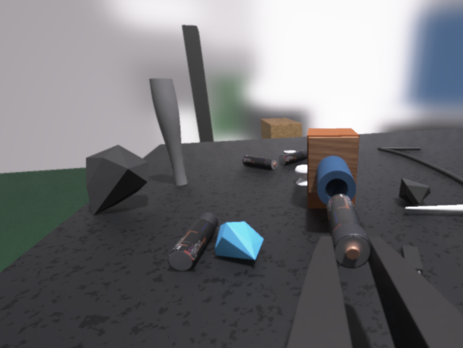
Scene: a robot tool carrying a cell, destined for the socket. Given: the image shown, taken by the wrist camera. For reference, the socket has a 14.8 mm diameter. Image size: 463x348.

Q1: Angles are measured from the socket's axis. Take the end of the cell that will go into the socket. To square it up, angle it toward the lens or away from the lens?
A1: Toward the lens
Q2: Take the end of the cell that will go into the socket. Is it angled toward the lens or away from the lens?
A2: Away from the lens
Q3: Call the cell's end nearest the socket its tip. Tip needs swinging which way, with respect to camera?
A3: Toward the camera.
